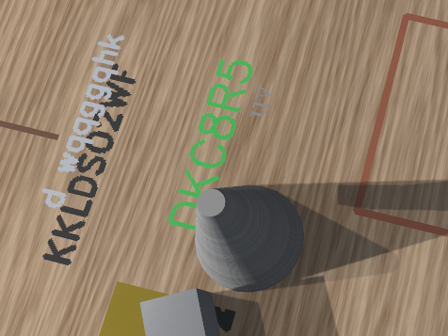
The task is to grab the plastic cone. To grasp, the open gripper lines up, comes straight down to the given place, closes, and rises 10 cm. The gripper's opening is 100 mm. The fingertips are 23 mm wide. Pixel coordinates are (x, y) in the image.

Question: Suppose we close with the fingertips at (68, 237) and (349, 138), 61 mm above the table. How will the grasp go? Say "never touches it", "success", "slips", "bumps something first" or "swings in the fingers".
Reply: success
